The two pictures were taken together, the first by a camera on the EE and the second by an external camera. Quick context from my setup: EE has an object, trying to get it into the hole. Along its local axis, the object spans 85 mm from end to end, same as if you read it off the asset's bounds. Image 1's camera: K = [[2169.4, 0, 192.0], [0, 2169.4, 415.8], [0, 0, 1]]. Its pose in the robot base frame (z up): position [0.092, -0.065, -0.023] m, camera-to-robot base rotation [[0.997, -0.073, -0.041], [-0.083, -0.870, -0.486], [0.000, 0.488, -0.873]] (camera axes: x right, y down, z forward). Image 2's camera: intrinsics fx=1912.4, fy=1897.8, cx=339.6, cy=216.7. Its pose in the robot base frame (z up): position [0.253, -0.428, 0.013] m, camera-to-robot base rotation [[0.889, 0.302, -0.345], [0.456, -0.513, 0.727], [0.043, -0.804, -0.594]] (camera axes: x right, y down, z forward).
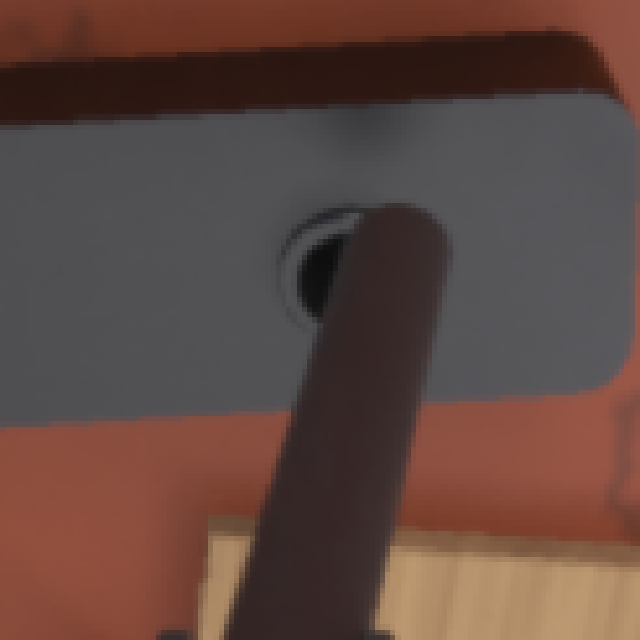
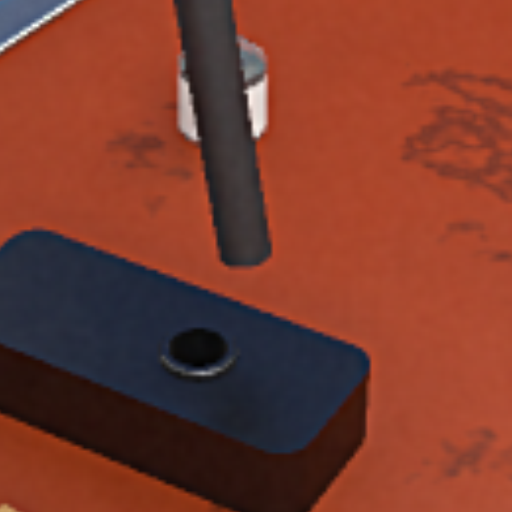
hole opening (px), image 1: (349, 281)
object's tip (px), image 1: (398, 252)
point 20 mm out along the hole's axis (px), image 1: (362, 365)
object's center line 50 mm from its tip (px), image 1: (331, 505)
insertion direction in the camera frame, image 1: [0.00, -0.49, 0.87]
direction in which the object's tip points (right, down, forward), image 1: [0.19, -0.48, 0.86]
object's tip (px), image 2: (245, 254)
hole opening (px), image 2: (198, 347)
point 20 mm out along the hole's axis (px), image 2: (198, 271)
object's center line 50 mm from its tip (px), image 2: (208, 32)
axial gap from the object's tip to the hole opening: 18.2 mm
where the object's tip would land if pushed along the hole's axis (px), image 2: (244, 322)
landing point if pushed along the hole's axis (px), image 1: (384, 182)
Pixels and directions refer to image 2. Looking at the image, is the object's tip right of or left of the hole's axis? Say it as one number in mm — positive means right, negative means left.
9.5
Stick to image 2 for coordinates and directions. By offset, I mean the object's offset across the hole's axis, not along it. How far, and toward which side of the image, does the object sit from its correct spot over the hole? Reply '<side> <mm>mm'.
right 9.5mm
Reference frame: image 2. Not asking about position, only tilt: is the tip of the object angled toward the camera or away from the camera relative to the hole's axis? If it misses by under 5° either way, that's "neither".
toward
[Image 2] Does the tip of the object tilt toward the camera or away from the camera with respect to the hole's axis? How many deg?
toward, 6°
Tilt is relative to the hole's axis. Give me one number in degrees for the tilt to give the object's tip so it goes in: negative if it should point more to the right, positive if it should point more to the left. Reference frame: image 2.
+9°
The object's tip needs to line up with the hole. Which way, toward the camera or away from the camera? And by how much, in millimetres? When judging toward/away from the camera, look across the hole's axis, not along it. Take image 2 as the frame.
toward, 8.0 mm
